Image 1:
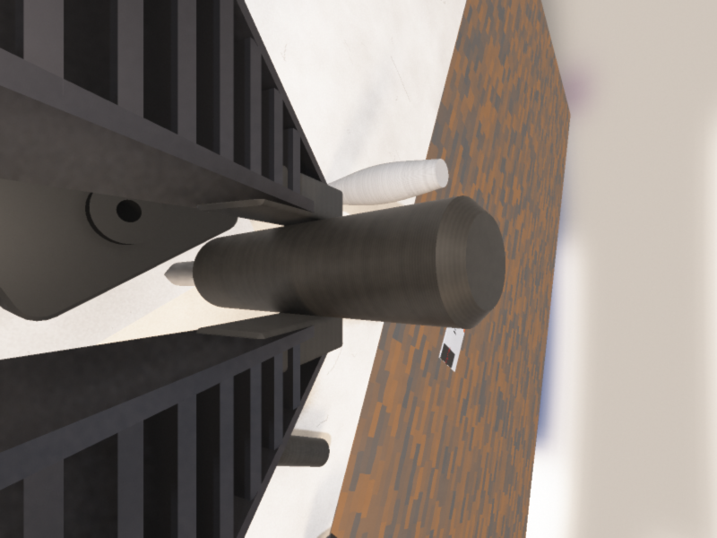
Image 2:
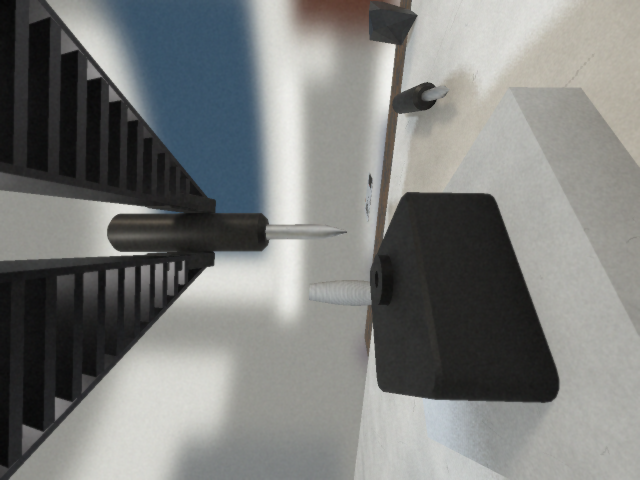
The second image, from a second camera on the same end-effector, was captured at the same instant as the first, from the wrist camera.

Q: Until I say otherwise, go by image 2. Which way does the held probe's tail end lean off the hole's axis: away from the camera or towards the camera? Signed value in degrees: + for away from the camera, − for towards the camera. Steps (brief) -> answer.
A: Tip at x=346, y=231
50 mm back along its center line: x=209, y=232
If it were straight, that would be at x=211, y=229
The difference has a component of 1.6 px towards the camera
At about 1.19 px/mm, that's 1.6 / 1.19 = 1.3 mm
Its tail end leans asin(1.3 / 50) = 1° that way, so its tip points away from the camera
=> -1
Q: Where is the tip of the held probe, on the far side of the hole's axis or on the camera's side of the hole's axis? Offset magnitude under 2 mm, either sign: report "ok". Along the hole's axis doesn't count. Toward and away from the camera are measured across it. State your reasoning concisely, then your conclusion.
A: Image 2: tip at x=346, y=231, hole at x=376, y=279
Image 1: tip at x=165, y=274, hole at x=129, y=211
Let g be the gap along the axis, d the offset away from image 2's camera, and s the offset downward in image 2
s ≈ -16.8 mm
In image 2 it looks 10.5 mm out along the axis: 0.98 g + 0.19 d + 0.02 s = 10.5
In image 1 it looks 1.3 mm out along the axis: 0.33 g + 0.88 d + 0.34 s = 1.3
Solving: g = 10.3 mm, d = 4.1 mm
=> Far side
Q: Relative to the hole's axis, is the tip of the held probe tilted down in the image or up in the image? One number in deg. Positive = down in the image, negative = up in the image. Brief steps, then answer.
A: Tip at x=346, y=231
50 mm back along its center line: x=209, y=232
If it were straight, that would be at x=211, y=229
The difference has a component of 3.5 px down in the image
At about 2.71 px/mm, that's 3.5 / 2.71 = 1.3 mm
Its tail end leans asin(1.3 / 50) = 1° that way, so its tip points up in the image
=> -1
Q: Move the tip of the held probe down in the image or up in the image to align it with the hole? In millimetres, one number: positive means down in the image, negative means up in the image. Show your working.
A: Tip at x=346, y=231, hole at x=376, y=279
Gap along the axis ≈ 10.2 mm
Pushed straight in, it lands at x=374, y=232
Its miss has a component of 47.2 px up in the image
Scale that way ≈ 2.8 px/mm
Offset = 47.2 / 2.8 = 16.9 mm
=> 16.9
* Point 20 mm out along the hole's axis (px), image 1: x=161, y=201
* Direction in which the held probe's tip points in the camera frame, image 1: [-0.75, 0.03, 0.67]
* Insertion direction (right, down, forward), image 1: [-0.76, 0.00, 0.64]
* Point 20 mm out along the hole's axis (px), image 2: x=319, y=278
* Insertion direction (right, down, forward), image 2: [1.00, 0.02, -0.02]
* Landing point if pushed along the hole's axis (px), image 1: x=149, y=274
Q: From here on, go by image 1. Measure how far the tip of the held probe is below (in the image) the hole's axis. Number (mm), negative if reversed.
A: 17.2
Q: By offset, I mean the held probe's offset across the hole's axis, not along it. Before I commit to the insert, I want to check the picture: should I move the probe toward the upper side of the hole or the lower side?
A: Move it toward the upper side in the picture.
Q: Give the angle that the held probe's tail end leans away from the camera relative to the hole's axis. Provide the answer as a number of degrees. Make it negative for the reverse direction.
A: -1
